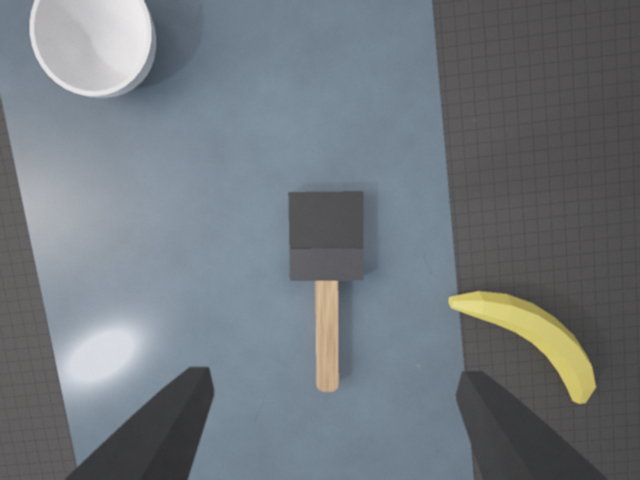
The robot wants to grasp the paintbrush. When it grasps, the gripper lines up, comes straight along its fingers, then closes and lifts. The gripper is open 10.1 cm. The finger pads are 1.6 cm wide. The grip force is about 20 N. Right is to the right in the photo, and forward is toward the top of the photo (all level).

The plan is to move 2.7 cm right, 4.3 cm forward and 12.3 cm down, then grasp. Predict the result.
A finger hits the paintbrush on the way in.
